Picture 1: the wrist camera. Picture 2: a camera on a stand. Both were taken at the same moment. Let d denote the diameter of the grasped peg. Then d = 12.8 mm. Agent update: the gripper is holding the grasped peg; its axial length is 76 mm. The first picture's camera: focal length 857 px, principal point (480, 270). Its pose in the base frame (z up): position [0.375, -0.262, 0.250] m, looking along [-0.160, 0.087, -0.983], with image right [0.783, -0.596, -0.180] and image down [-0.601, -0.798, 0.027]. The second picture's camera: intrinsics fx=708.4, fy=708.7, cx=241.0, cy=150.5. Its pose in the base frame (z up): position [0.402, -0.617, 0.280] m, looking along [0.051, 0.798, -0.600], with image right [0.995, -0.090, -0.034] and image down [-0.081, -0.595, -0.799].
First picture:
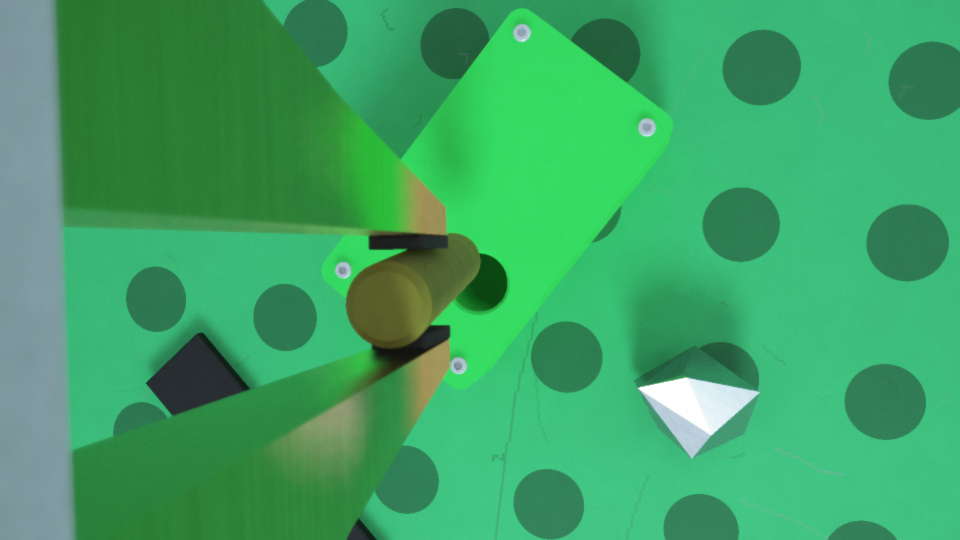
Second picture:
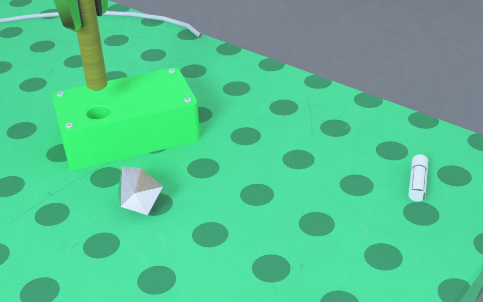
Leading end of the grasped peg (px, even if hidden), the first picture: (453, 260)
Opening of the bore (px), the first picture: (478, 282)
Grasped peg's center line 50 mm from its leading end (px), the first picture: (417, 285)
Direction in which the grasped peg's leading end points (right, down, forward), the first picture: [0.10, -0.10, 0.99]
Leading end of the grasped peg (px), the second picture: (97, 85)
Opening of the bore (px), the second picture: (98, 112)
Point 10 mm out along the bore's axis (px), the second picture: (96, 98)
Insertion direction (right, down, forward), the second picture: [0.03, 0.80, 0.60]
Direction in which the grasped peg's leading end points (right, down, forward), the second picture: [0.00, 0.73, 0.68]
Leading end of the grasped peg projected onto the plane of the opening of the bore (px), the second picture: (101, 106)
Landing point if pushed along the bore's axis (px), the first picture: (466, 259)
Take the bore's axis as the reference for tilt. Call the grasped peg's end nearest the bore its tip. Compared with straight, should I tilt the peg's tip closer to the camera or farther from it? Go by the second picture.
Closer to the camera.
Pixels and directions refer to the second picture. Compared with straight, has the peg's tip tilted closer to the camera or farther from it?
Farther from the camera.
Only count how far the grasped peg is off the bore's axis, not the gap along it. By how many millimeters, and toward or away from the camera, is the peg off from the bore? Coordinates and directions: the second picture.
6.2 mm away from the camera.
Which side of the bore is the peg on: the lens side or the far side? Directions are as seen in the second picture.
the far side
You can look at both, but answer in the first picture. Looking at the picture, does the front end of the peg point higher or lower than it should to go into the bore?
higher
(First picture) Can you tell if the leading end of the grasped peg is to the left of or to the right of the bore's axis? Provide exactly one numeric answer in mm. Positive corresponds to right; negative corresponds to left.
-3.0
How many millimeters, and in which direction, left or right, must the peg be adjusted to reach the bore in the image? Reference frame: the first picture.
3.0 mm, right
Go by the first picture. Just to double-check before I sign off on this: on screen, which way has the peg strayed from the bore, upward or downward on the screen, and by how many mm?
Upward, 5.8 mm
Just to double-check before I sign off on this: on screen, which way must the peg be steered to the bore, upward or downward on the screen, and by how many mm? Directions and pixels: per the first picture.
Downward, 5.8 mm
